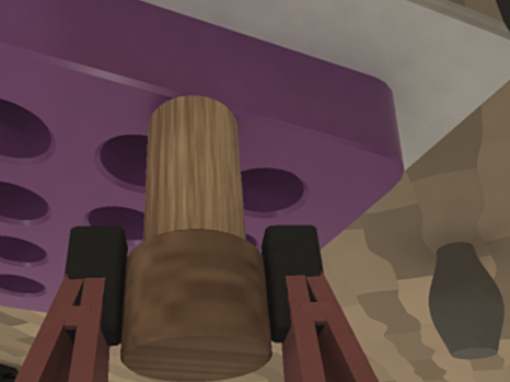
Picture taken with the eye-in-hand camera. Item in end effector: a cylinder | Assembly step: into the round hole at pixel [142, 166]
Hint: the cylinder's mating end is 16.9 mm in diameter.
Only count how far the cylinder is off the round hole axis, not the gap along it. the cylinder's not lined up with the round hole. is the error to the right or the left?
to the right
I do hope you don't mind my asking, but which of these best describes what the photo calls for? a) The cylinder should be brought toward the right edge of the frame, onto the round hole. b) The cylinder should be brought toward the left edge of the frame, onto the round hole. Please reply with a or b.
b
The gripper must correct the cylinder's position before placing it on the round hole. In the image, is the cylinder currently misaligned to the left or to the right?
To the right
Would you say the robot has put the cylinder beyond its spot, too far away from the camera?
No
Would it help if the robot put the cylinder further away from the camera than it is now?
Yes
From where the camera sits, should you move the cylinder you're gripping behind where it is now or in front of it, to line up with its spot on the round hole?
Behind
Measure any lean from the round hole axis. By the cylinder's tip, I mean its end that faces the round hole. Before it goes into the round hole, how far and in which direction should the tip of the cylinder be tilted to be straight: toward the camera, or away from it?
4° toward the camera
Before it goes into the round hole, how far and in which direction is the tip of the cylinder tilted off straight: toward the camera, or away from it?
4° away from the camera
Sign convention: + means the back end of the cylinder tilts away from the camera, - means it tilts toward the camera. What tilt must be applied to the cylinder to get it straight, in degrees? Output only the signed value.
+4
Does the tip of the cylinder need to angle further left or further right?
Further right
